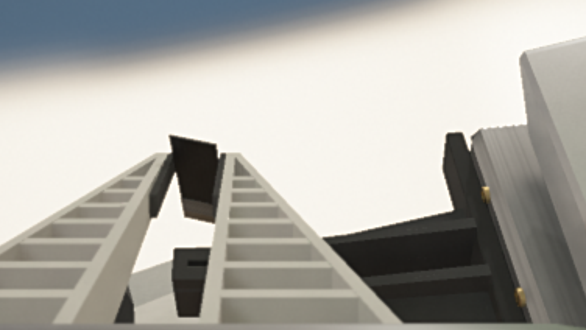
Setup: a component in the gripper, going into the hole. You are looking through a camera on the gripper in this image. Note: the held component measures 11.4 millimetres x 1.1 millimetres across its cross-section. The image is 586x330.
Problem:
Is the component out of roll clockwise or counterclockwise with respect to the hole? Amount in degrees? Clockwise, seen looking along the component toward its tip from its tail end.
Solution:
16° clockwise
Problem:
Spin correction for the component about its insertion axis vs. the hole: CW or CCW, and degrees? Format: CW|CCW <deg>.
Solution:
CCW 16
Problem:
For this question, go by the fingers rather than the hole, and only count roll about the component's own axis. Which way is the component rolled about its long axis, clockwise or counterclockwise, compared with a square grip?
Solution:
Clockwise
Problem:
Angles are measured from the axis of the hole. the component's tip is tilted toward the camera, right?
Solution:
no
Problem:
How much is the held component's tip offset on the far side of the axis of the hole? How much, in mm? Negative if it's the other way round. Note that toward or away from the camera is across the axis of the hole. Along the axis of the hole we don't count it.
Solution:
-0.2
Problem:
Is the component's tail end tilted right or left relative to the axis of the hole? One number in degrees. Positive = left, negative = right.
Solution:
2
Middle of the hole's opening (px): [208, 262]
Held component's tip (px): [204, 220]
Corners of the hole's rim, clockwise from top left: [187, 260], [229, 259], [229, 265], [187, 265]
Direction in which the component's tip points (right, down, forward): [0.03, 0.63, 0.78]
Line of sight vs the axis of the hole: 32°
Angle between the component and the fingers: 50°
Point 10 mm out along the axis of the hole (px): [206, 243]
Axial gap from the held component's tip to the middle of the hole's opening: 21.3 mm
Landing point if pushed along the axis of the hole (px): [208, 263]
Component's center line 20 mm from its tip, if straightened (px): [200, 172]
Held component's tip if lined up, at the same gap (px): [204, 219]
